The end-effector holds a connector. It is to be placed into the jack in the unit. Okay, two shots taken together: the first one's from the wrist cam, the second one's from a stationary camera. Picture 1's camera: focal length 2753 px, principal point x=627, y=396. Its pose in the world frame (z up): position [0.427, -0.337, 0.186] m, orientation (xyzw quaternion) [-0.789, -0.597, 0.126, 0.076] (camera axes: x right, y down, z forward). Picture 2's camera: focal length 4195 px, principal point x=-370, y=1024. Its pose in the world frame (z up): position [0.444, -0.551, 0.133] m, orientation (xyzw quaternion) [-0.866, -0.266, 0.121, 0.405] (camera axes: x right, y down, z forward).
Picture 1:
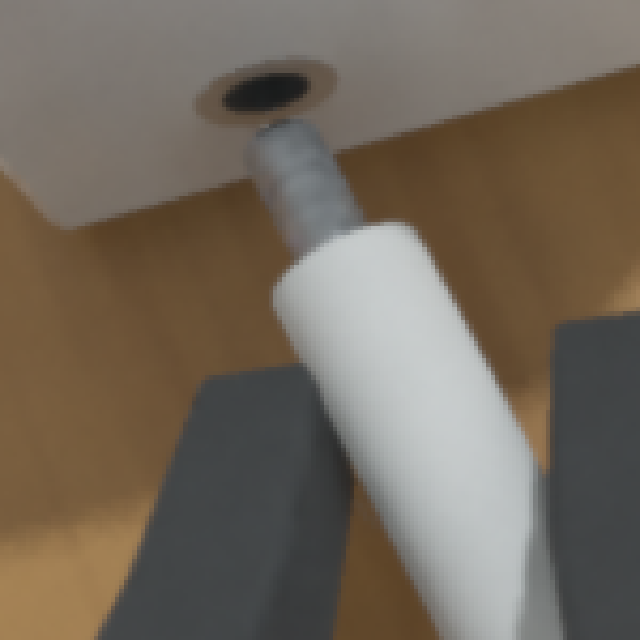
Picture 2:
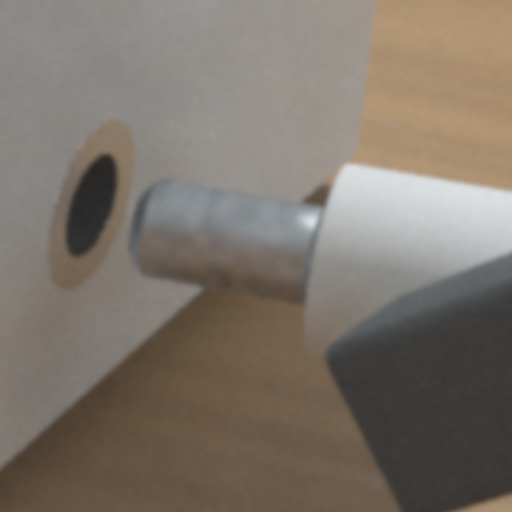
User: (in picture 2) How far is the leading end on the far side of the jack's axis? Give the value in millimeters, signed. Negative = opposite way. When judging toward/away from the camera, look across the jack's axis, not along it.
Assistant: 0.0
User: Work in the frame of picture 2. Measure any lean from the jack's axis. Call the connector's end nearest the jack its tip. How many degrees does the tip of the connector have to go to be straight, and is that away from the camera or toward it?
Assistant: 10°, away from the camera
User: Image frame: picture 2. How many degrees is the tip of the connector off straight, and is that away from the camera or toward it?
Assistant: 10°, toward the camera
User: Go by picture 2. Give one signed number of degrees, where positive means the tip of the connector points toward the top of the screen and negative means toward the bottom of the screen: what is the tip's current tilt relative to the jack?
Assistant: -7
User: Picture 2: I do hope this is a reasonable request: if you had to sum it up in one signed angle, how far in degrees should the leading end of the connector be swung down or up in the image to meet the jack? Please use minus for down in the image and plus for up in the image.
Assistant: +7°
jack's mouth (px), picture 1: x=266, y=92
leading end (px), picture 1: x=275, y=135
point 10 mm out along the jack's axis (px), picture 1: x=299, y=226
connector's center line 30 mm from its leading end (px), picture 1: x=471, y=514
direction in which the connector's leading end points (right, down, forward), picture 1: [-0.46, -0.84, 0.30]
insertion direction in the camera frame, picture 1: [-0.25, -0.92, 0.29]
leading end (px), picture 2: x=138, y=224
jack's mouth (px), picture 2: x=91, y=205
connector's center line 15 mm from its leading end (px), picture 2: x=400, y=272
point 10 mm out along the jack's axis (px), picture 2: x=248, y=255
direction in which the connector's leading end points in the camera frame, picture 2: [-0.93, -0.23, 0.28]
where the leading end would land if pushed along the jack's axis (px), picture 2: x=89, y=209
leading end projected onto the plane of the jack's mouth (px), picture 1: x=265, y=94
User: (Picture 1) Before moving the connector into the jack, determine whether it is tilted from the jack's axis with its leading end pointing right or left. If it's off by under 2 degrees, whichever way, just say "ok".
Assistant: left
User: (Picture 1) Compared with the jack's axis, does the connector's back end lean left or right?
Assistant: right
